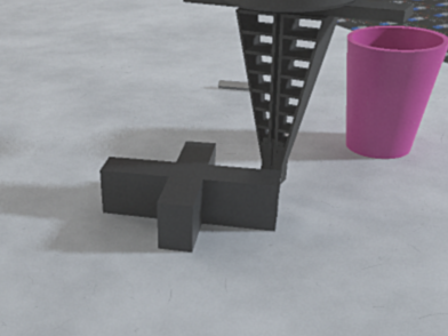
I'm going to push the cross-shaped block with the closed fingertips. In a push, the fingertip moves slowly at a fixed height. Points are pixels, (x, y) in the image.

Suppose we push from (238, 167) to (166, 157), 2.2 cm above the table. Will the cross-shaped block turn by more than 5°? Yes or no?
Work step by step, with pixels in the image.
In the image, it goes mostly left.
The center of mass is at (188, 192). Projected to the push's height, it's at (188, 181).
The push's line passes above the center of mass.
Pushing left, above the center of mass, turns it counterclockwise.
Answer: Yes
